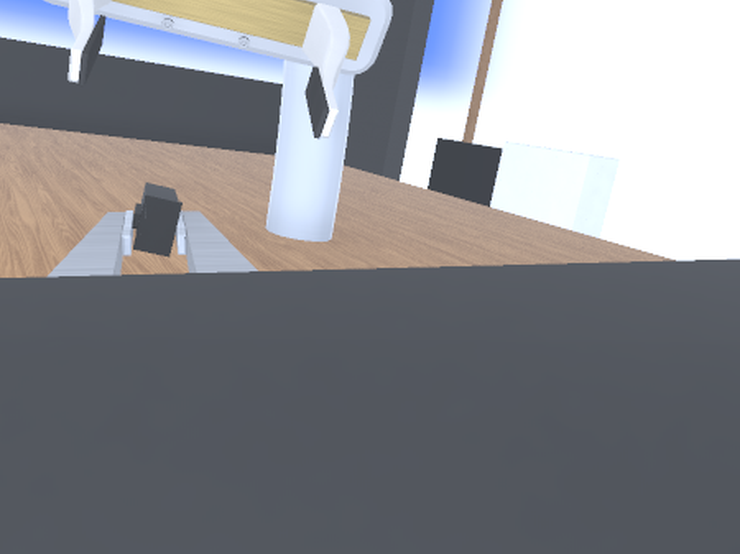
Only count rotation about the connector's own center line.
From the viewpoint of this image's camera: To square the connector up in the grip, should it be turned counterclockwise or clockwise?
Counterclockwise

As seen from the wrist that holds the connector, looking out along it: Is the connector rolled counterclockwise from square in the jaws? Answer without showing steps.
No

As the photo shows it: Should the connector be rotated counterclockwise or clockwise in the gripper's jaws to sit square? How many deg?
Counterclockwise, 13.9°
